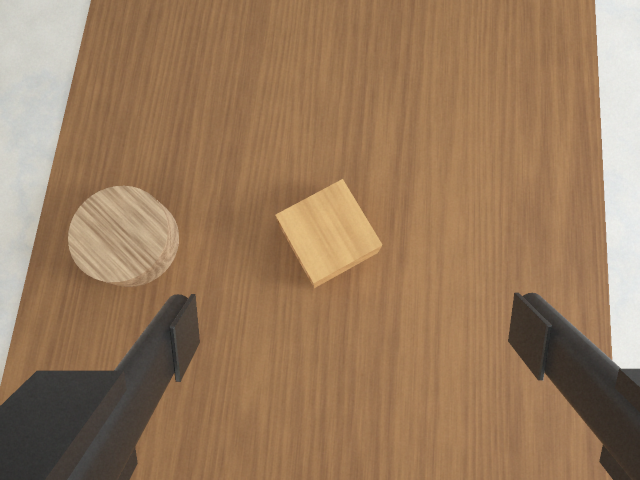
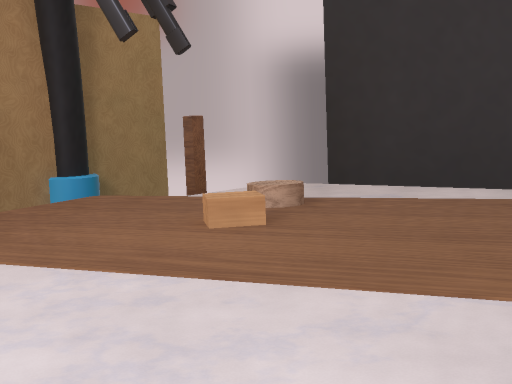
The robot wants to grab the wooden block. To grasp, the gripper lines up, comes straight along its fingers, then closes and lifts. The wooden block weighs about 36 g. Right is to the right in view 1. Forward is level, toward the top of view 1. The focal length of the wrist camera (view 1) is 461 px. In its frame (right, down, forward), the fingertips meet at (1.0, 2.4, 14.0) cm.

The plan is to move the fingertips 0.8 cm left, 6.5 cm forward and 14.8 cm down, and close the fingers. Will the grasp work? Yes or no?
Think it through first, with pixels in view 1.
Open fingertips: (251, 229) and (398, 228)
Their height above the table: 1.3 cm
Way in: clear.
The fingers overlap it by 1.8 cm from their tips.
Width at the pads: 6.5 cm
Once gripped, the pads press on it about 5° from head-on.
Weight: about 36 g
Center of mass: (328, 234)
The pads can hold that.
Answer: Yes
